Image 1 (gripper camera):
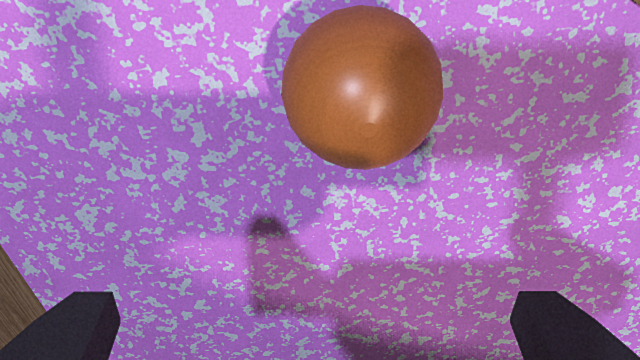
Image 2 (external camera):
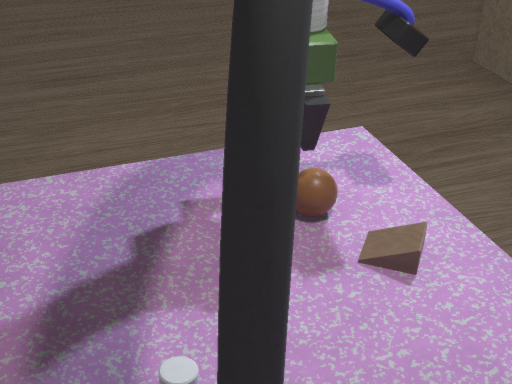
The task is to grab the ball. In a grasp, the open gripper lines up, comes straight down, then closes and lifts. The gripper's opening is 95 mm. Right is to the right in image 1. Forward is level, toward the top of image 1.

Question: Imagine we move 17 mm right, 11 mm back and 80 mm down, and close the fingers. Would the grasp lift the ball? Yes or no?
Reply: No

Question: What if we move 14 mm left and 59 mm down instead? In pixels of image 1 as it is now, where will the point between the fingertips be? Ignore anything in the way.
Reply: [272, 166]

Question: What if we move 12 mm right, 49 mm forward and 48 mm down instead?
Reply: [359, 33]

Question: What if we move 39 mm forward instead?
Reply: [317, 170]

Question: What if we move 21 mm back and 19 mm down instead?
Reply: [316, 301]
